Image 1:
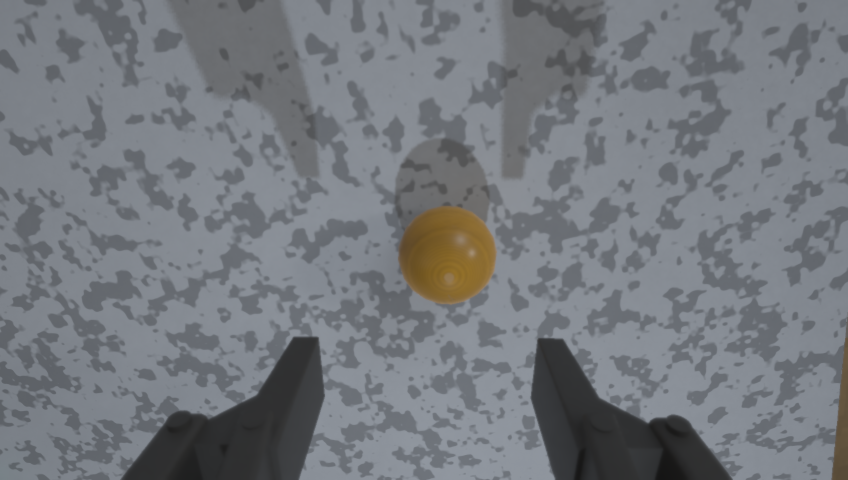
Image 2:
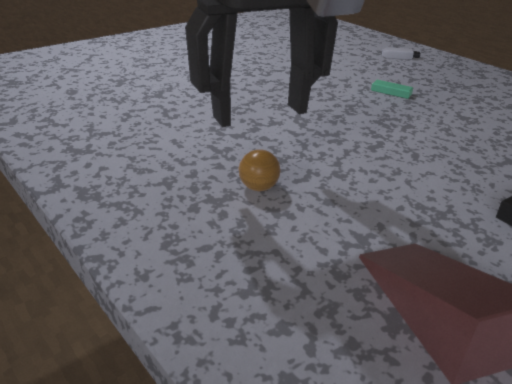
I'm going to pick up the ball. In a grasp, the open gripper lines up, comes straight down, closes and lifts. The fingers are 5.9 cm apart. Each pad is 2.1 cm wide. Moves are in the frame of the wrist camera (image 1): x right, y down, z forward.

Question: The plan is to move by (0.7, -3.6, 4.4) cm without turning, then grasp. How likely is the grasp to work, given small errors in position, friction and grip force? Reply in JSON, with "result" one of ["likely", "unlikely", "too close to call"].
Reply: {"result": "likely"}

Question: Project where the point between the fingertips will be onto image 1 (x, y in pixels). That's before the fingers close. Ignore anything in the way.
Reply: (444, 239)
